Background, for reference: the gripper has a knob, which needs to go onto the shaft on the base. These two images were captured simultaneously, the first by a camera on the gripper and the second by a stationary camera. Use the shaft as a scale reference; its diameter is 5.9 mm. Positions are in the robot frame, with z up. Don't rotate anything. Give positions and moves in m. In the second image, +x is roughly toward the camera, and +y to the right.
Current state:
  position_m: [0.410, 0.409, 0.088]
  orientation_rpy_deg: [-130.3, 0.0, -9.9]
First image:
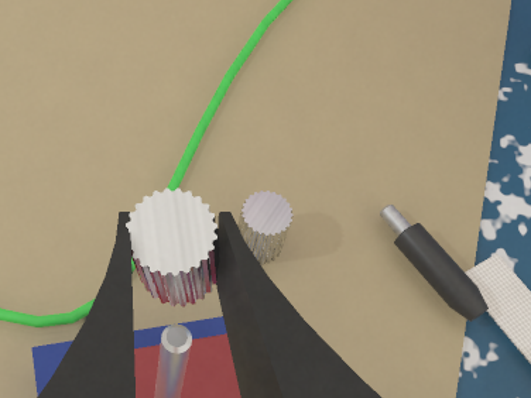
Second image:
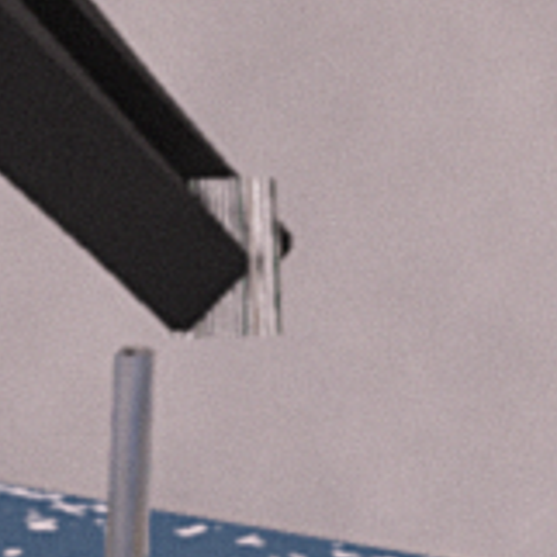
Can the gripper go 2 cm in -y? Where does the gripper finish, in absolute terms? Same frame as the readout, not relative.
[0.410, 0.389, 0.088]
